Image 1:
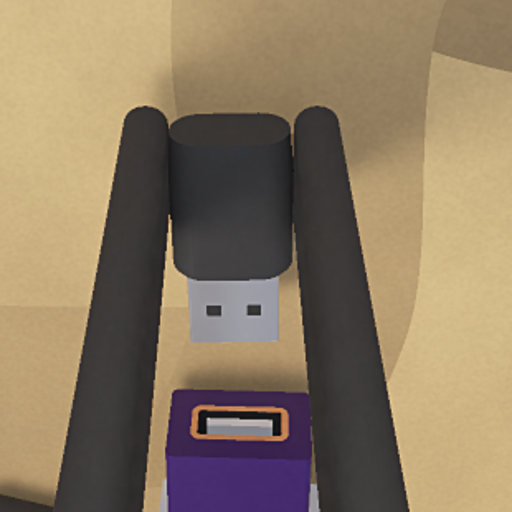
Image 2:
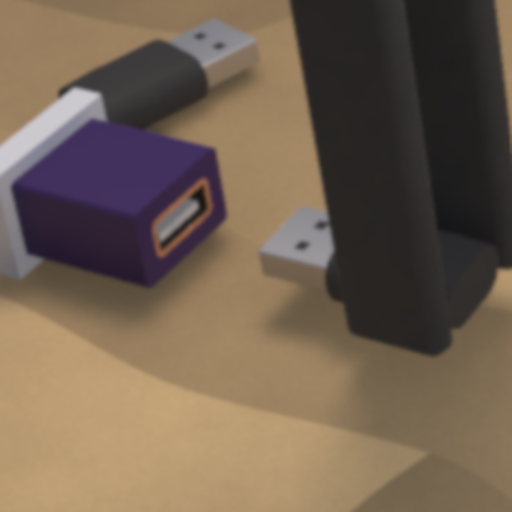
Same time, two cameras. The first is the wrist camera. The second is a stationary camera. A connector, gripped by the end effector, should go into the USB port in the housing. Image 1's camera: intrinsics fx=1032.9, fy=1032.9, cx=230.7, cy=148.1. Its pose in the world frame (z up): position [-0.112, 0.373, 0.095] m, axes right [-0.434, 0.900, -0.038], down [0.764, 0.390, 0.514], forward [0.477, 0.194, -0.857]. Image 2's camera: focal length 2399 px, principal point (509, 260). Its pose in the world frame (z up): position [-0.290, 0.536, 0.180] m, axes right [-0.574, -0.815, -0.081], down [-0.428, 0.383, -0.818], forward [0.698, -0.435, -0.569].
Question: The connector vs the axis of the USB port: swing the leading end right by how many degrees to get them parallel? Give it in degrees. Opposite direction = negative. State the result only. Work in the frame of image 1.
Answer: -1

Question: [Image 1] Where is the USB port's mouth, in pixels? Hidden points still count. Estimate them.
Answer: (239, 423)

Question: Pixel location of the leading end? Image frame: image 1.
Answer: (234, 332)

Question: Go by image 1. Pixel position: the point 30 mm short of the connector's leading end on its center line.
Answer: (229, 143)

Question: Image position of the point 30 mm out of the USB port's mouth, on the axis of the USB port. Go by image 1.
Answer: (240, 257)

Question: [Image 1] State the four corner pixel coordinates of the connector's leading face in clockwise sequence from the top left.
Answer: (191, 322), (277, 320), (279, 342), (190, 344)

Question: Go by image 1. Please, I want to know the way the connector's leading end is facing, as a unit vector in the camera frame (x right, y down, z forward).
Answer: [0.02, 0.86, 0.51]

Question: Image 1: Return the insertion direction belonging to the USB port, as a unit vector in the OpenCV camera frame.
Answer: [0.00, 0.86, 0.51]

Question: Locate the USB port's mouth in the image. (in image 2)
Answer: (182, 217)

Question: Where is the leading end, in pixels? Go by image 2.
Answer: (281, 239)

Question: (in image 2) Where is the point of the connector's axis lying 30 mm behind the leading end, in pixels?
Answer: (461, 283)

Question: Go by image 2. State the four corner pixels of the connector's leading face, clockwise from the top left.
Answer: (300, 204), (304, 229), (261, 275), (256, 250)

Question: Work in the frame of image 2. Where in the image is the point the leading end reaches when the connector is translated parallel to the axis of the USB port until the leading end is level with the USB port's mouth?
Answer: (185, 215)

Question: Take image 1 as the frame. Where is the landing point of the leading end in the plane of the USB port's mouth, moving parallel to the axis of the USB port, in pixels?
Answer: (234, 422)
